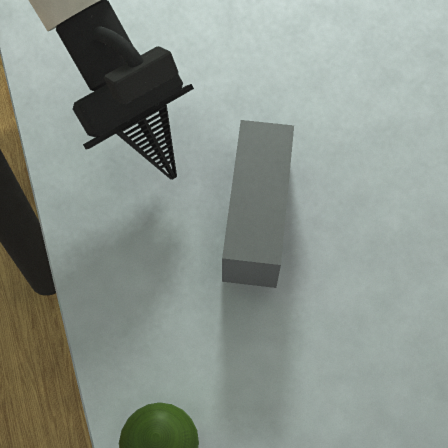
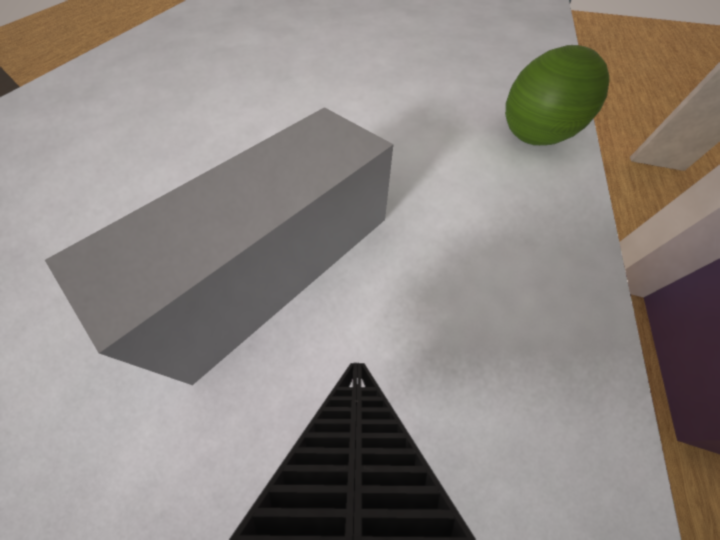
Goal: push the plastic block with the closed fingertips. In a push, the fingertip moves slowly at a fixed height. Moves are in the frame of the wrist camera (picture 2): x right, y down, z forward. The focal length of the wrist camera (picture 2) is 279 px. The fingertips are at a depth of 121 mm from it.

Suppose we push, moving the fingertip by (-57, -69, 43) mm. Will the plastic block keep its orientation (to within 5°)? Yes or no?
Yes

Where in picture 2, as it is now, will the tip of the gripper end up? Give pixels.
(260, 226)

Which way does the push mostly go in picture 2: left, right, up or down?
up

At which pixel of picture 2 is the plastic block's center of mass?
(264, 234)
